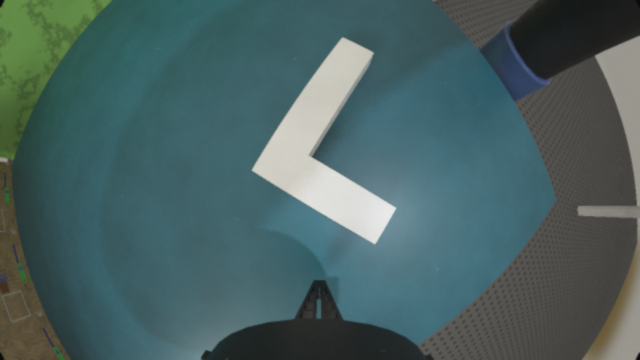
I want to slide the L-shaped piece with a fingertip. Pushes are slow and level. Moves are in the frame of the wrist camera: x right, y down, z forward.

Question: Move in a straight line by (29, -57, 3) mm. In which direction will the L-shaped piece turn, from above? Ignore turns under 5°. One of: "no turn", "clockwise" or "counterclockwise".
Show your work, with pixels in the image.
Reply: The push goes from (319, 282) to (362, 202).
In the image, it goes mostly up.
The center of mass is at (325, 139).
The push's line passes right of the center of mass.
Pushing up, right of the center of mass, turns it counterclockwise.
Answer: counterclockwise
